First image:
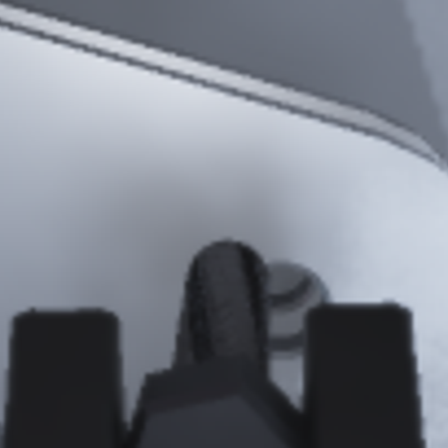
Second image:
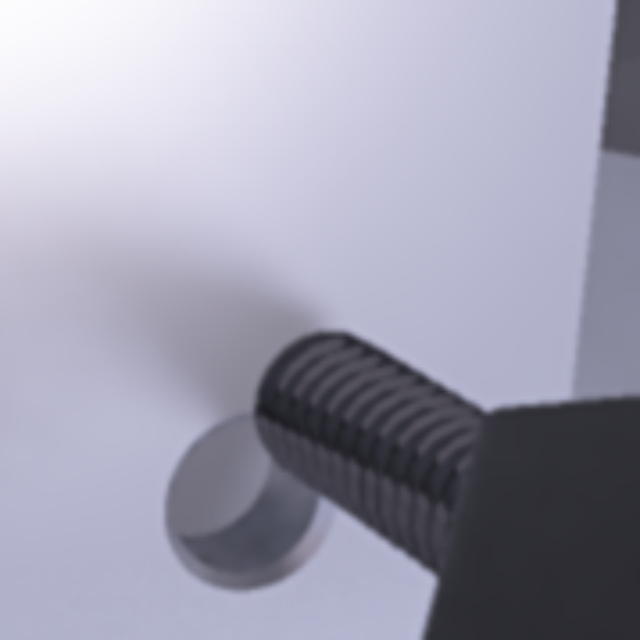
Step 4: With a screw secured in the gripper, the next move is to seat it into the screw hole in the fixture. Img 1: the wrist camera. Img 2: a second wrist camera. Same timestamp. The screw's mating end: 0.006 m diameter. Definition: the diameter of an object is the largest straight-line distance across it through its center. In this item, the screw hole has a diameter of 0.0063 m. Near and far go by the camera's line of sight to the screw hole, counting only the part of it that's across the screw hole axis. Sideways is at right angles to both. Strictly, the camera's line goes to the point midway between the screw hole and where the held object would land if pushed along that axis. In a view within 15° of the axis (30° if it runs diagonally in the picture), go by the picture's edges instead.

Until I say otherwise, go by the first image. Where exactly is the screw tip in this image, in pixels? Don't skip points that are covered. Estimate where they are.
(228, 278)
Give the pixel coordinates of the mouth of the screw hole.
(281, 311)
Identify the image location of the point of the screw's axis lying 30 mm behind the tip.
(218, 399)
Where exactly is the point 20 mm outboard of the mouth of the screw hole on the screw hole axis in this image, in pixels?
(293, 381)
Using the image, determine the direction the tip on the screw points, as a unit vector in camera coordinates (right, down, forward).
[-0.01, -0.16, 0.99]
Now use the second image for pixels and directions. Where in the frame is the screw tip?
(323, 403)
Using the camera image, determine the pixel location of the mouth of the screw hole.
(253, 502)
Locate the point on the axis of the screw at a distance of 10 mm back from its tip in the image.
(445, 482)
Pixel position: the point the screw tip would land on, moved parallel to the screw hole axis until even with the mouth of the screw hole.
(298, 387)
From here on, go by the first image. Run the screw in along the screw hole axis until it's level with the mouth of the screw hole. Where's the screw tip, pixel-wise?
(227, 272)
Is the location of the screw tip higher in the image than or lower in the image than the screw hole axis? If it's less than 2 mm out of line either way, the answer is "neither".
Higher
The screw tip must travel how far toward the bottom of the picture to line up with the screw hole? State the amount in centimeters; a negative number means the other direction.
0.28
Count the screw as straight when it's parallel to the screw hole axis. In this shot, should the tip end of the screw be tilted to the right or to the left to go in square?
It should be tilted to the left.
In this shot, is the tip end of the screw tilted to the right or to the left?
It's tilted to the right.
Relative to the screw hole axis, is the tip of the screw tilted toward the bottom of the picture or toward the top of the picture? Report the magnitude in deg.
Up, 1°
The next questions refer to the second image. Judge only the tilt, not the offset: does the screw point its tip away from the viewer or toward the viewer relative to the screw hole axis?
Away
